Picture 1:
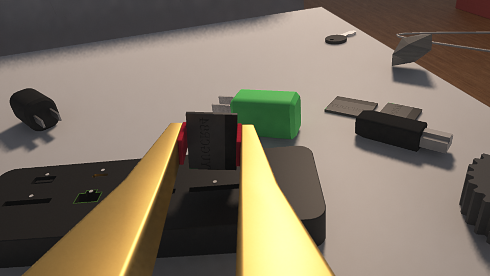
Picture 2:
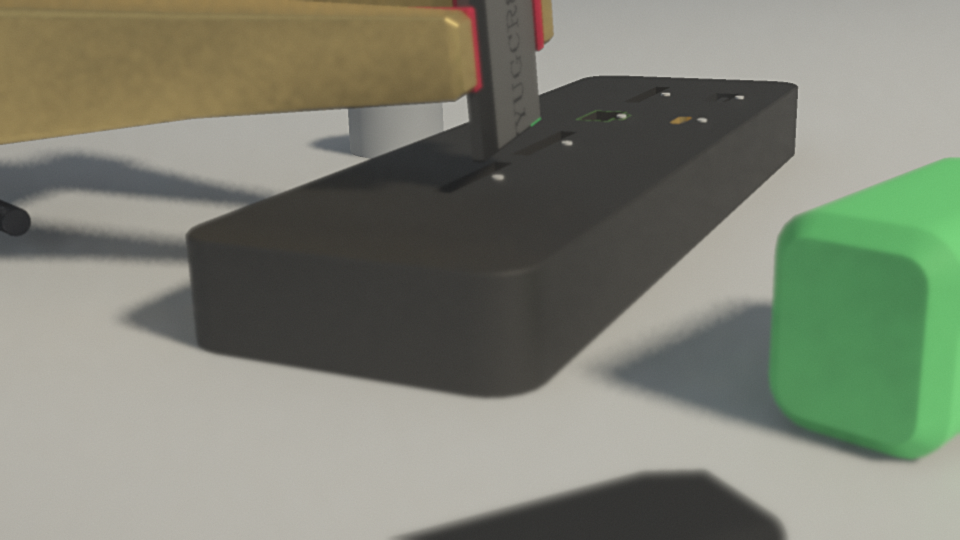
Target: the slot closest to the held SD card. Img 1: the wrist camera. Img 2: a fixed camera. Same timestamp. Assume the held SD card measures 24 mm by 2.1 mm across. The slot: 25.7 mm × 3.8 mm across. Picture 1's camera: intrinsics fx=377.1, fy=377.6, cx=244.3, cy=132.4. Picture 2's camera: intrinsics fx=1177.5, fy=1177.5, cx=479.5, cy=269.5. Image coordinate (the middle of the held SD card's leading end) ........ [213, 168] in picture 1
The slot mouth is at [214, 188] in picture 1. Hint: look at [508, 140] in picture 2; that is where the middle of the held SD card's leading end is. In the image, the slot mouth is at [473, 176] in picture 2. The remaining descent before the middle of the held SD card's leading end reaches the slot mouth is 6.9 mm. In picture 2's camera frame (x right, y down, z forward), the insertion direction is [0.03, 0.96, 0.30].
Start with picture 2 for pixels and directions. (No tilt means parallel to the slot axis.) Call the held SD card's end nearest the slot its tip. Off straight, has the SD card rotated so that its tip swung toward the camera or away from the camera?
Away from the camera
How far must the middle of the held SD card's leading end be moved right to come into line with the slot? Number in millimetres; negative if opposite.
-6
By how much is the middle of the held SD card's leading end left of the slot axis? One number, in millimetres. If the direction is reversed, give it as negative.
-6
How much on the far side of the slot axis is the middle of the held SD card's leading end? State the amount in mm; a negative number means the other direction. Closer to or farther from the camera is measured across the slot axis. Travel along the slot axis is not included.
-3
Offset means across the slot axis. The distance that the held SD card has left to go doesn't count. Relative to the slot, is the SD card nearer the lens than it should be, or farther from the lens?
Nearer
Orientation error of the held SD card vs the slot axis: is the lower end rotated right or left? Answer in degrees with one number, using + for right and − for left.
+4
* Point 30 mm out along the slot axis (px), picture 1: [204, 137]
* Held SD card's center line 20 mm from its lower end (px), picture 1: [212, 135]
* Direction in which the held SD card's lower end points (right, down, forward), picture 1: [-0.02, 0.85, 0.52]
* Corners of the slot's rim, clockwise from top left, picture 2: [430, 191], [494, 161], [513, 162], [450, 193]
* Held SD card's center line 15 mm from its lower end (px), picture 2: [501, 55]
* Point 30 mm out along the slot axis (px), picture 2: [468, 5]
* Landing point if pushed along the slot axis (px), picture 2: [509, 179]
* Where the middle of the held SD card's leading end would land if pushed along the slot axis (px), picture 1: [215, 179]
